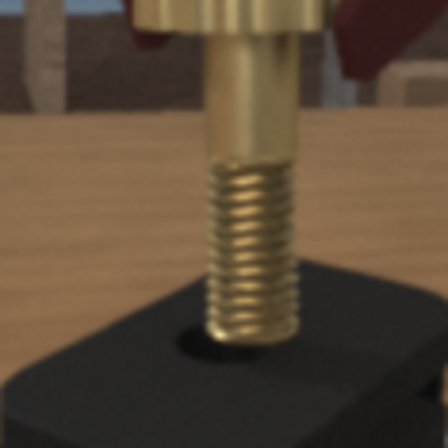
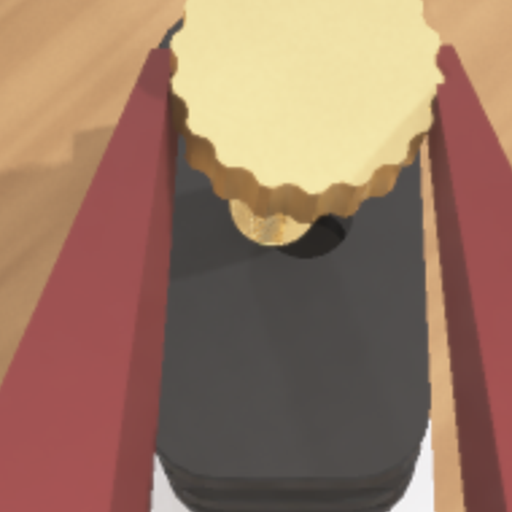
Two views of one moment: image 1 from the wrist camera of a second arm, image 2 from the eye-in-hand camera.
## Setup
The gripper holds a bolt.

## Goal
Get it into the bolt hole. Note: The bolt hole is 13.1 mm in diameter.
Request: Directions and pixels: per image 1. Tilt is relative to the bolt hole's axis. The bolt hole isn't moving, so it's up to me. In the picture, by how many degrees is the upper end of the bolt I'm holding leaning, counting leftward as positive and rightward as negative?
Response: 3°
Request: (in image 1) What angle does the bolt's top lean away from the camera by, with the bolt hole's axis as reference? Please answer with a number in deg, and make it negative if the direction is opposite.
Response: 6
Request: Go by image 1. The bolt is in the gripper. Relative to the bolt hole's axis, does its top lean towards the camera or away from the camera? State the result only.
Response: Away
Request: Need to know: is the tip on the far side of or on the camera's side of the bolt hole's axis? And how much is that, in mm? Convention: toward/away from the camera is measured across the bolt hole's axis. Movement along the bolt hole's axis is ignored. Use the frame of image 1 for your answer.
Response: 2 mm to the camera's side
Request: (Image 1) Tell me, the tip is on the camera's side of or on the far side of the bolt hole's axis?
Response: Camera's side
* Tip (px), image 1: [251, 332]
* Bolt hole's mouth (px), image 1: [222, 343]
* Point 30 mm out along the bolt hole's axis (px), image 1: [232, 123]
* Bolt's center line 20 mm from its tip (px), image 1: [251, 180]
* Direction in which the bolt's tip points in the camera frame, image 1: [0.02, 0.98, 0.18]
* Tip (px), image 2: [272, 205]
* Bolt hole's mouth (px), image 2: [305, 213]
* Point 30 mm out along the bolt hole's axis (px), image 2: [304, 124]
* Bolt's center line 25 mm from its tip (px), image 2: [287, 143]
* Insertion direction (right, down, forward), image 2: [0.04, 0.41, 0.91]
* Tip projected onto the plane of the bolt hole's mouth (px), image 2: [273, 212]
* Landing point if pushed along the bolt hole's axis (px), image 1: [251, 351]
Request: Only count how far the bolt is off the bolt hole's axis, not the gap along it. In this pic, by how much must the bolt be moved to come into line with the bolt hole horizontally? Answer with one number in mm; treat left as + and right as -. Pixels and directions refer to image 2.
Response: -4 mm
